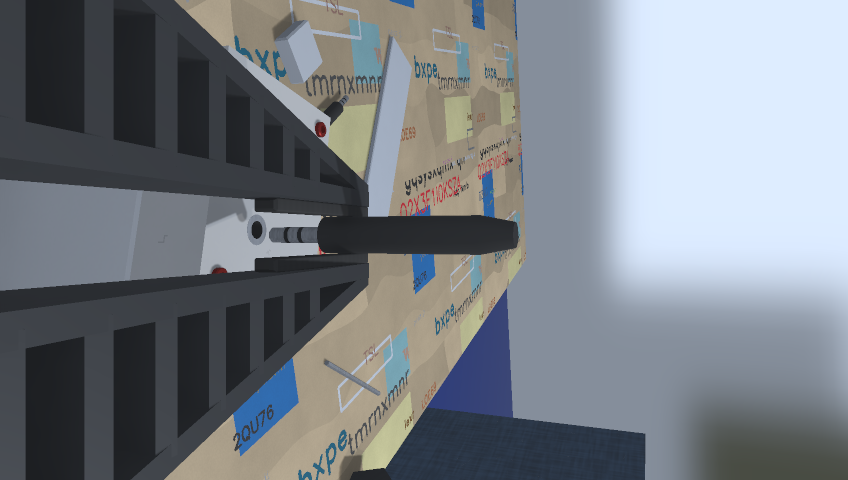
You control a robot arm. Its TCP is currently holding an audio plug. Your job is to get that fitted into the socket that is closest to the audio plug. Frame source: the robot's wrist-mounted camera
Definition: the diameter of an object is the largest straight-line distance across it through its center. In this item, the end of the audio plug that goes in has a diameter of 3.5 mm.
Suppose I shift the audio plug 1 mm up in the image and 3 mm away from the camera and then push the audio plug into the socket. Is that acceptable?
Yes. It's already straight, so go ahead.
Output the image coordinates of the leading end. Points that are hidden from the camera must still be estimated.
(271, 235)
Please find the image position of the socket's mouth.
(256, 229)
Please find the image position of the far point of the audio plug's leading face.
(275, 235)
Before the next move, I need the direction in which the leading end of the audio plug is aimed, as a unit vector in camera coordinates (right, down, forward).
[-0.94, 0.00, 0.34]
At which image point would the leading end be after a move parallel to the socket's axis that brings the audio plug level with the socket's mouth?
(249, 234)
